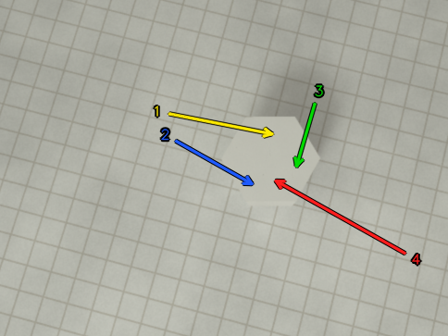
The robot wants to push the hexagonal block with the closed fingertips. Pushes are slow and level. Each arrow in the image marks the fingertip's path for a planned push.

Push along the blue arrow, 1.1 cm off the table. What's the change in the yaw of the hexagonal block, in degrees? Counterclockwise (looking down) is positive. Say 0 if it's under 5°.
30
